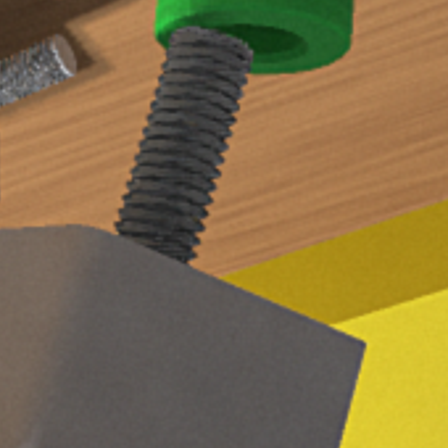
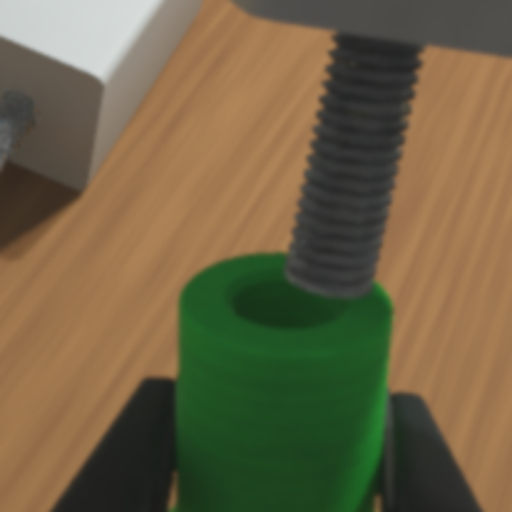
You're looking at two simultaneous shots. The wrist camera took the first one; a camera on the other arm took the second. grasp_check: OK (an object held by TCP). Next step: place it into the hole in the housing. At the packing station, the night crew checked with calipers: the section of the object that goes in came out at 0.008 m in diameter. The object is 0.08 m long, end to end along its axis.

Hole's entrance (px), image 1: (250, 44)
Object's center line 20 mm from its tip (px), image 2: (376, 51)

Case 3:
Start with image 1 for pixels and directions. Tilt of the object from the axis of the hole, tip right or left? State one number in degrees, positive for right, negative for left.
11
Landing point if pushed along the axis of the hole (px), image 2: (326, 290)

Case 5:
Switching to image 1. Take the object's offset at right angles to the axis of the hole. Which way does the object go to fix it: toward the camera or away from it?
Away from the camera, 1.6 mm.
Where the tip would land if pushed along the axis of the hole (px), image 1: (213, 36)
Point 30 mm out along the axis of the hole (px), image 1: (224, 371)
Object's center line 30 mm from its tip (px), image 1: (119, 361)
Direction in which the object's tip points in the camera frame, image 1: [0.29, -0.93, 0.22]
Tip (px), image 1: (213, 44)

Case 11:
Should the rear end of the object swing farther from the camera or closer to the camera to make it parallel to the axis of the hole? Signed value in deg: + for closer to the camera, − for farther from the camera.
-2

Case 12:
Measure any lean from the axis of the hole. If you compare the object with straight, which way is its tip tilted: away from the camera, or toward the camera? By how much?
Away from the camera, 2 degrees

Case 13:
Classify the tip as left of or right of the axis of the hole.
Left
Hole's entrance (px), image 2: (286, 297)
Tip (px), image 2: (327, 281)
